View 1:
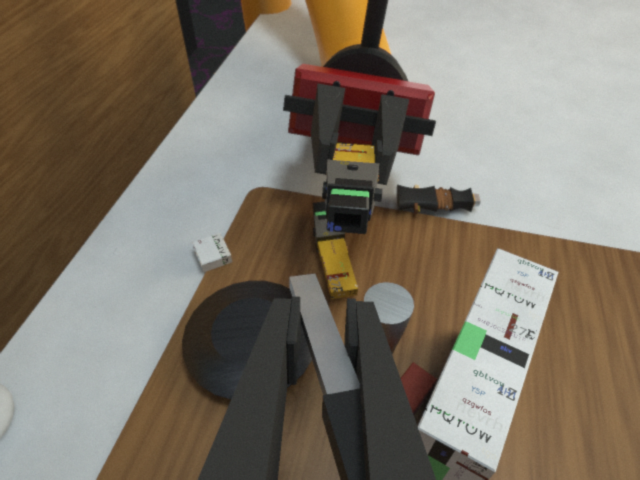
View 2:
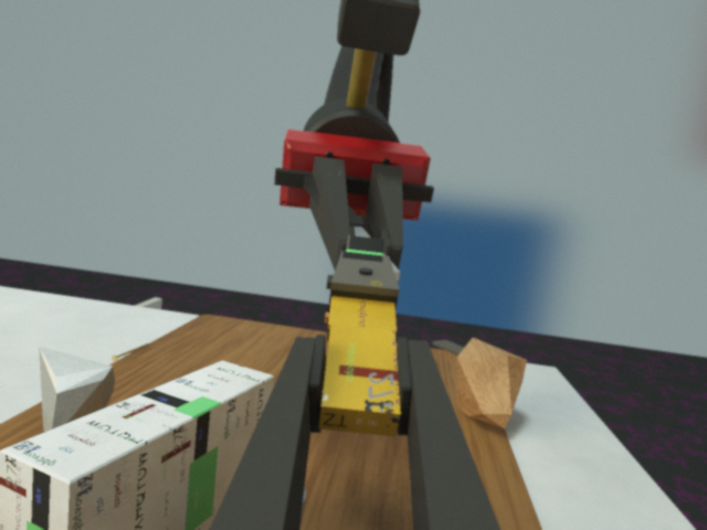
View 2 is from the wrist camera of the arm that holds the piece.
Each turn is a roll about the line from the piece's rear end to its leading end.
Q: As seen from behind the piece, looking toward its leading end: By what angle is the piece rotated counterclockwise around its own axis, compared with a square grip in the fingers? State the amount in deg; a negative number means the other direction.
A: -6

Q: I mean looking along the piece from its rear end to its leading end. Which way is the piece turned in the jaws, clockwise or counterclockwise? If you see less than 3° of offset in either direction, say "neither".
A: clockwise

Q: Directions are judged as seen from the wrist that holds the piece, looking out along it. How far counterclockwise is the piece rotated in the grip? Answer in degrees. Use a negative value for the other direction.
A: -6

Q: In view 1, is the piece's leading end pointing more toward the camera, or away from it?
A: toward
